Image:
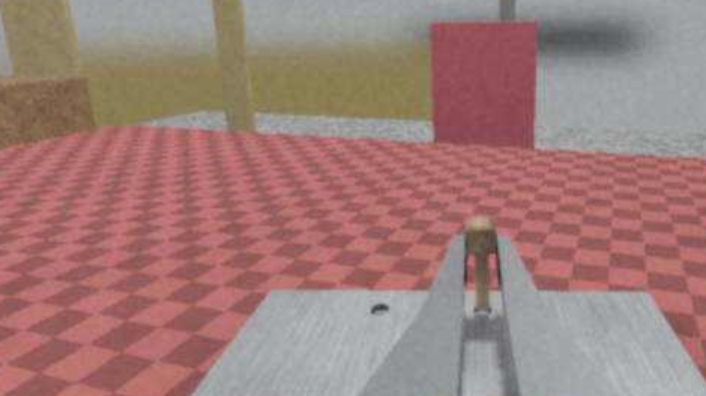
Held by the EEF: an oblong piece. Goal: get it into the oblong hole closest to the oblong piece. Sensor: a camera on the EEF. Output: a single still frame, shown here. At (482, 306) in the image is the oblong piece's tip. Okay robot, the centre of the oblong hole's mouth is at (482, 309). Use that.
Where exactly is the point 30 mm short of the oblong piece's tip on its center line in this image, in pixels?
(481, 233)
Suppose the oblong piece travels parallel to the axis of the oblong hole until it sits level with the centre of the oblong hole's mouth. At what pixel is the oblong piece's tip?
(482, 310)
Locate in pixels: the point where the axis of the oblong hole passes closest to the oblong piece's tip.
(482, 304)
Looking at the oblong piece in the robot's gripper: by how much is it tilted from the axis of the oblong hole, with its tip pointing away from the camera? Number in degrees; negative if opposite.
0
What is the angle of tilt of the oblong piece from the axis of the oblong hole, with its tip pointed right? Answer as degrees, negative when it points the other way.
1
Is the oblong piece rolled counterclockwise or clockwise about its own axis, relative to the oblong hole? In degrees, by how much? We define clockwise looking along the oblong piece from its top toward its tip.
Unclear from this view: somewhere between 29° clockwise and 5° counterclockwise. I'd look again from closer, or from another side.
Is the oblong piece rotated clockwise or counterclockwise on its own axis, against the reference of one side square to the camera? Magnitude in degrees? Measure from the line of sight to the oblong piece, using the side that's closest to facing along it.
Unclear from this view: somewhere between 9° clockwise and 26° counterclockwise. I'd look again from closer, or from another side.
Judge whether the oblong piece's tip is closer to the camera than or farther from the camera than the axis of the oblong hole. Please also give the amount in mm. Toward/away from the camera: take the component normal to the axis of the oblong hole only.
Closer, 1 mm
